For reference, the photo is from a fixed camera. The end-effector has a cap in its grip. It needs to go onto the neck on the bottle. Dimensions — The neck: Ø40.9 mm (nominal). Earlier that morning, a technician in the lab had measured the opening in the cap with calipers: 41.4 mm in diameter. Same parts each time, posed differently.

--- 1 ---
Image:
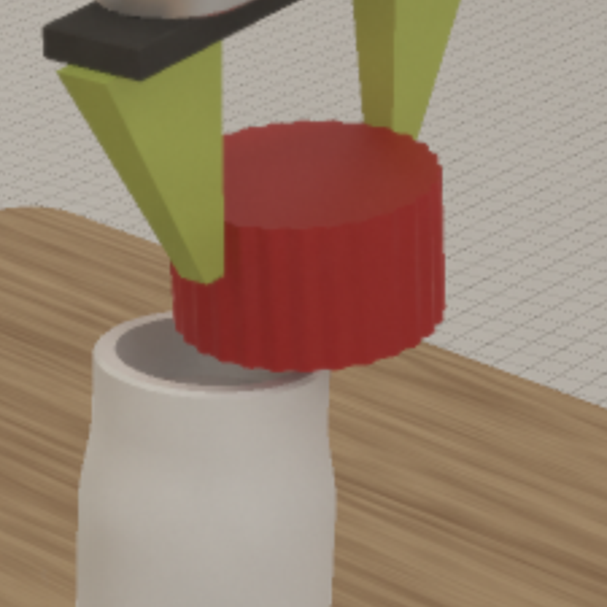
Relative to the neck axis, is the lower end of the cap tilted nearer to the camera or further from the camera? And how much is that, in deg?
Further, 5°
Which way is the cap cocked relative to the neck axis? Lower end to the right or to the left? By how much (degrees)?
Right, 5°
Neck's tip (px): [211, 349]
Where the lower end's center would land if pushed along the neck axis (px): [306, 357]
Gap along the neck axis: 8 mm

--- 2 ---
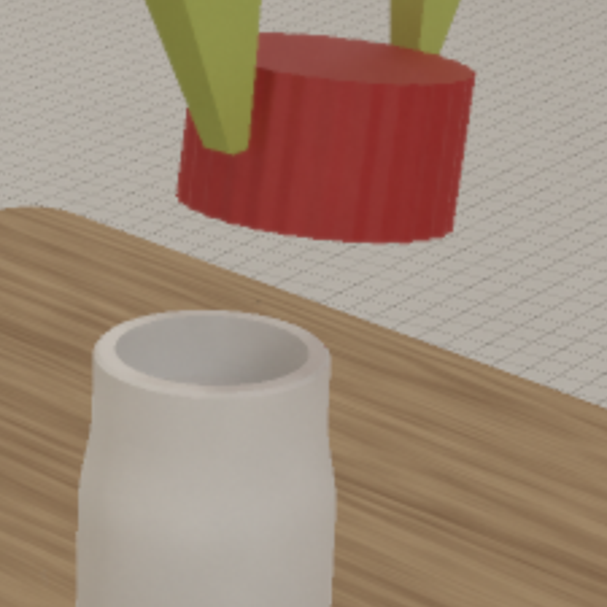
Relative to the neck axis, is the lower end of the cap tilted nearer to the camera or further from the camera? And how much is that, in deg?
Nearer, 8°
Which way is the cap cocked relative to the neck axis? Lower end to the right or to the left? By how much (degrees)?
Left, 5°
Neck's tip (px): [211, 349]
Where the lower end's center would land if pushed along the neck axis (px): [306, 377]
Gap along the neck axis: 30 mm

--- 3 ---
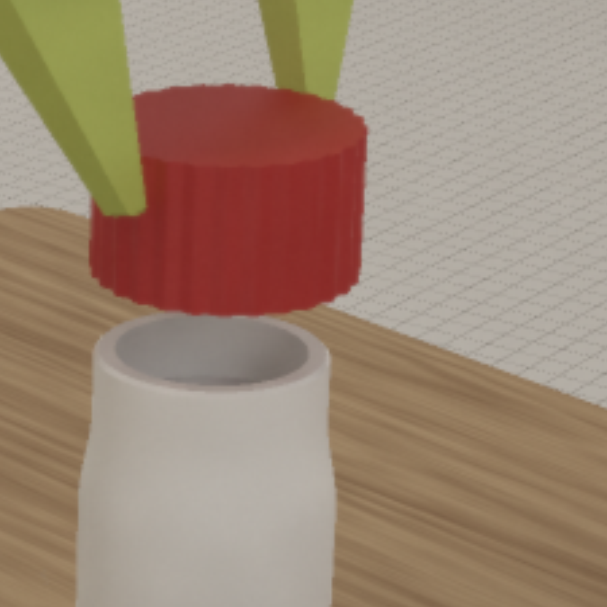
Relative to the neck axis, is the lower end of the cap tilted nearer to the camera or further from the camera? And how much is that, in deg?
0°
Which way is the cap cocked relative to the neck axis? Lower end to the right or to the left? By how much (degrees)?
0°
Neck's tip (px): [211, 349]
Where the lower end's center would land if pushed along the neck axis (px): [220, 354]
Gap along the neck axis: 16 mm

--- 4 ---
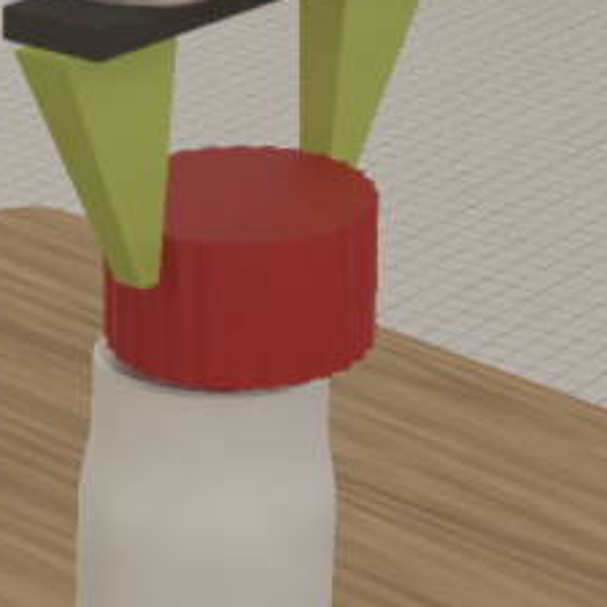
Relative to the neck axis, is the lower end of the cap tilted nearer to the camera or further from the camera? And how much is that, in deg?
Further, 3°
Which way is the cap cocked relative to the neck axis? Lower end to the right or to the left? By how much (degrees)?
Right, 2°
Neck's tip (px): [211, 349]
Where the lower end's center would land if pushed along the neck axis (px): [238, 363]
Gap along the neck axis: 5 mm

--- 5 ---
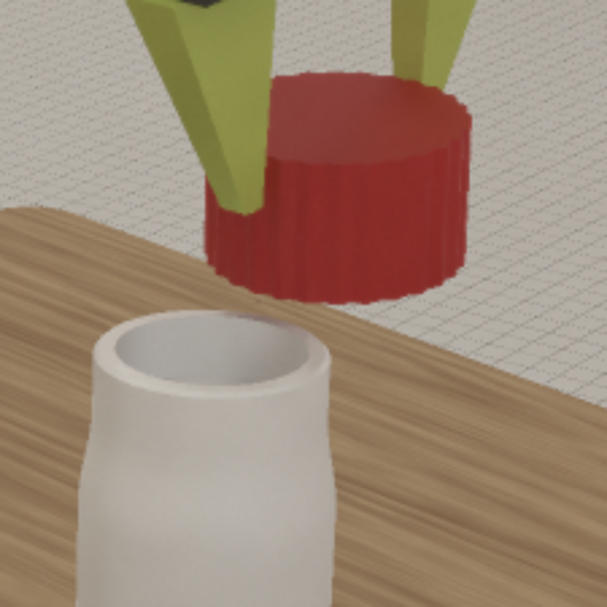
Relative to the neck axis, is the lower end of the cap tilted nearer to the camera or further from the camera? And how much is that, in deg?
Further, 3°
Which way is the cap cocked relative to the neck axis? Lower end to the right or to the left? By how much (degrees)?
Right, 1°
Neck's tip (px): [211, 349]
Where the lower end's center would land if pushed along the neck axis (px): [331, 298]
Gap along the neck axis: 9 mm

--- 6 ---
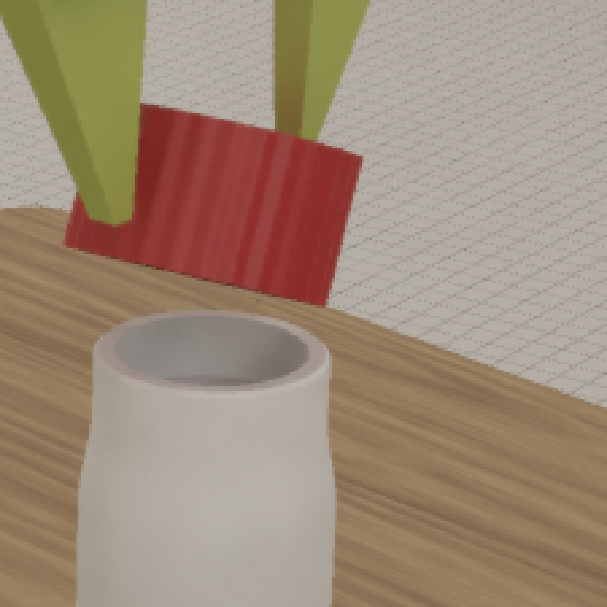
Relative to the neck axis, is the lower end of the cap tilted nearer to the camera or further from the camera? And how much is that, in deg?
Nearer, 21°
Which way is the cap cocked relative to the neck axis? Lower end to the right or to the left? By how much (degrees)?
Left, 12°
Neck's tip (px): [211, 349]
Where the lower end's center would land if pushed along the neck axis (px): [191, 358]
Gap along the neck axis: 15 mm

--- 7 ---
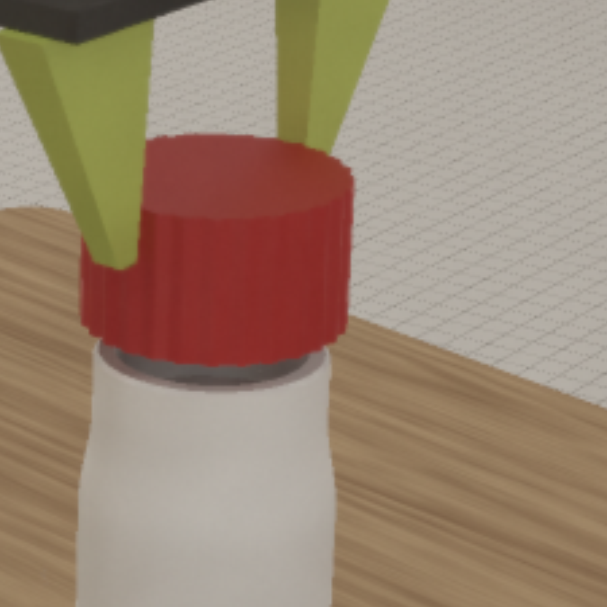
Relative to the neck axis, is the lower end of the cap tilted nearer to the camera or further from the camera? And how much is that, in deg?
0°
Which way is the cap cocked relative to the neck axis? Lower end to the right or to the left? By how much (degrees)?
0°
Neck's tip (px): [211, 349]
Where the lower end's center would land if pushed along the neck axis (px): [211, 349]
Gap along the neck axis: 6 mm

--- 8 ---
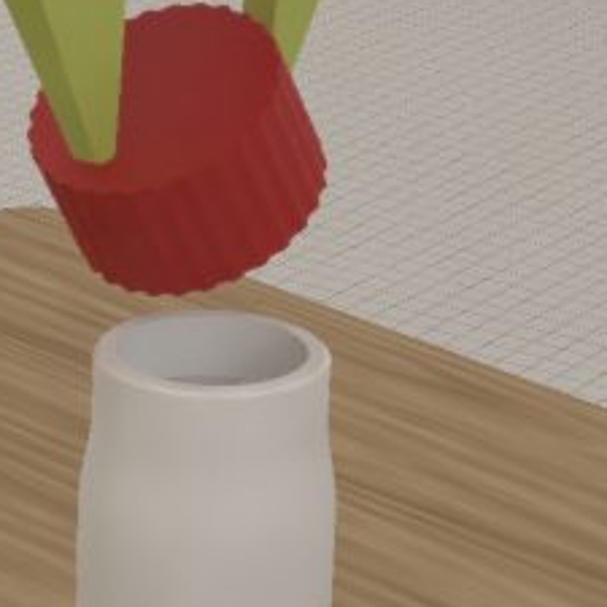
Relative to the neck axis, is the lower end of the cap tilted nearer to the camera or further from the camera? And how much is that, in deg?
Further, 26°
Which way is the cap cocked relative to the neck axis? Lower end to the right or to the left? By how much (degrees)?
Right, 20°
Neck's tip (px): [211, 349]
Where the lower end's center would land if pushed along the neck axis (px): [197, 310]
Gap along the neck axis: 21 mm
